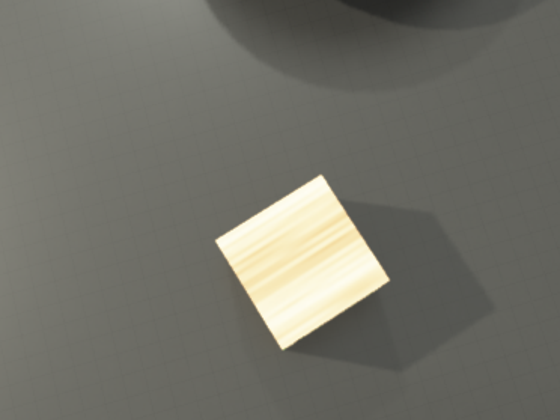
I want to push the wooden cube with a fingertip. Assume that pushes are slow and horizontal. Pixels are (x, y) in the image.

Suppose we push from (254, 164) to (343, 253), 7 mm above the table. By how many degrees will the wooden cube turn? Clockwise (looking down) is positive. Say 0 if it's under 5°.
38
